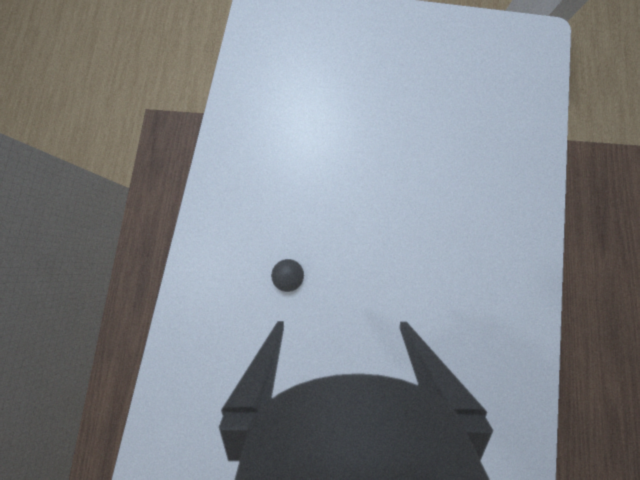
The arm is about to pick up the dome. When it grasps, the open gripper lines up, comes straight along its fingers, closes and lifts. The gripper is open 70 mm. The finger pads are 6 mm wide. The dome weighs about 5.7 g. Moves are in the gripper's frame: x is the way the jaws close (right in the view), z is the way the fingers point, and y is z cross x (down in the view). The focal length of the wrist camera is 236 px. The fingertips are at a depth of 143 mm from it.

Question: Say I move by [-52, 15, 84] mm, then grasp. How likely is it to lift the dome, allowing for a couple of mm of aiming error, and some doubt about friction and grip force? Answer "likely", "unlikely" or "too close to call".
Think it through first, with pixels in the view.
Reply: Open fingertips: [245, 275] and [317, 274]
Their height above the table: 11 mm
Way in: clear.
The fingers overlap it by 7 mm from their tips.
They meet a corner or a slope.
That's too steep for friction to hold.
Answer: unlikely

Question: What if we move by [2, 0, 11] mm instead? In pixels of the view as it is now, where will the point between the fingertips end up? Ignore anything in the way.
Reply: [343, 312]

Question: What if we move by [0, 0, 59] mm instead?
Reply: [336, 274]

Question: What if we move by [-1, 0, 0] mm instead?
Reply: [339, 324]

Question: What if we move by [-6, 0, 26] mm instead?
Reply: [331, 298]

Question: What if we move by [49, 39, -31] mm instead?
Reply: [434, 422]

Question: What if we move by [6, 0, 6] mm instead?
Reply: [350, 317]

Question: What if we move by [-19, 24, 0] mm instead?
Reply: [311, 353]

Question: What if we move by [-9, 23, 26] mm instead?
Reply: [326, 324]
